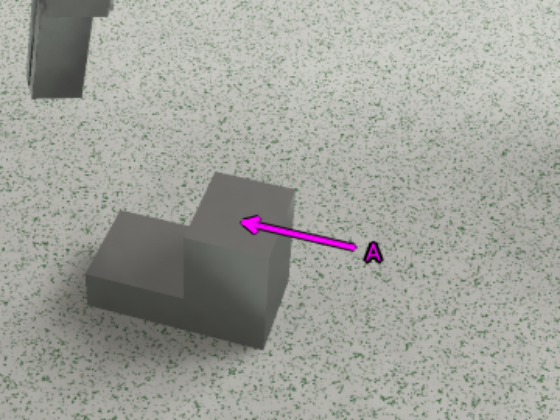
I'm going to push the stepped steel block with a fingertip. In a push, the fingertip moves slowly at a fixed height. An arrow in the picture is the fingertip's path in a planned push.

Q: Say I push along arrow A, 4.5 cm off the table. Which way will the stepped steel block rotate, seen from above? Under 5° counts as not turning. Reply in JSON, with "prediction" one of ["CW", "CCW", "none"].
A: {"prediction": "none"}
